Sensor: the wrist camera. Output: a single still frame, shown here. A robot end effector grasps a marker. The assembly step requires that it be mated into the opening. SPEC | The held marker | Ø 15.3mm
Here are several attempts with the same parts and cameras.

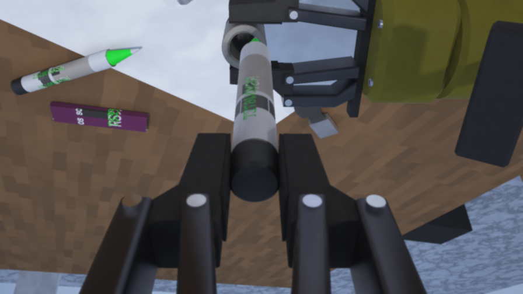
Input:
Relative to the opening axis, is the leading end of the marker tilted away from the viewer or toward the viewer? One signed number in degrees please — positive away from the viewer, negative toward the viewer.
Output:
-3
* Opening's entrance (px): (244,47)
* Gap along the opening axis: 5 mm

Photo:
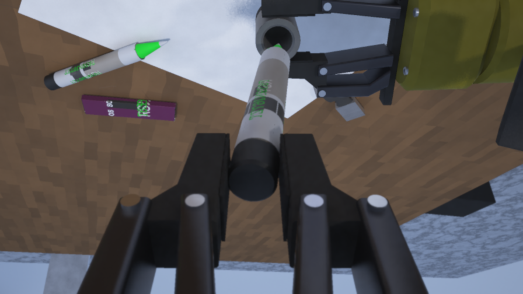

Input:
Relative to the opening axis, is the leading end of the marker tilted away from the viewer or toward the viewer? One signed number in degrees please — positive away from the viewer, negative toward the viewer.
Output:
3
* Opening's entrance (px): (277,41)
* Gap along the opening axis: 8 mm

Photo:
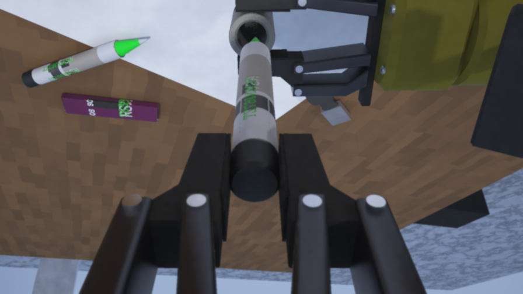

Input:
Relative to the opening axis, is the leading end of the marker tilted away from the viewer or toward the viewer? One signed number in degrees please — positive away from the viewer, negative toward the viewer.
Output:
-1
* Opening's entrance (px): (251,37)
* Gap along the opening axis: 2 mm

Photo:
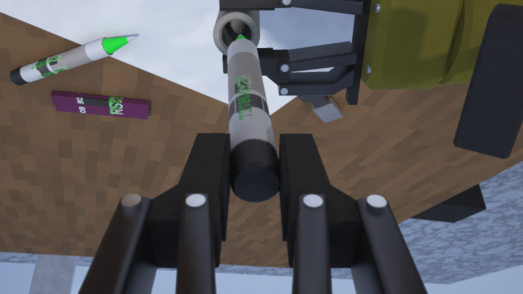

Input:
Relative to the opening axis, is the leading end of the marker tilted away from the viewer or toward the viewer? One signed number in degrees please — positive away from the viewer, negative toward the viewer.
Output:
-1
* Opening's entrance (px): (236,35)
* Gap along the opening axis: 0 mm

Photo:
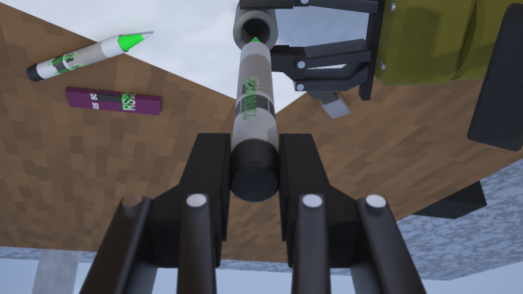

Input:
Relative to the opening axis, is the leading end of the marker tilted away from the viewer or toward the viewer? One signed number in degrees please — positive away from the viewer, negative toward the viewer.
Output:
0
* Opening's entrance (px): (255,33)
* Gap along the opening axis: 9 mm

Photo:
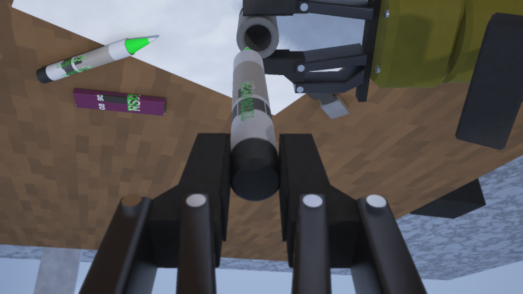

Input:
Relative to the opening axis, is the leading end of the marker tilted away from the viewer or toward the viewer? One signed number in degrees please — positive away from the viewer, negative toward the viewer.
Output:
3
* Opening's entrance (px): (257,39)
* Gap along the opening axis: 22 mm
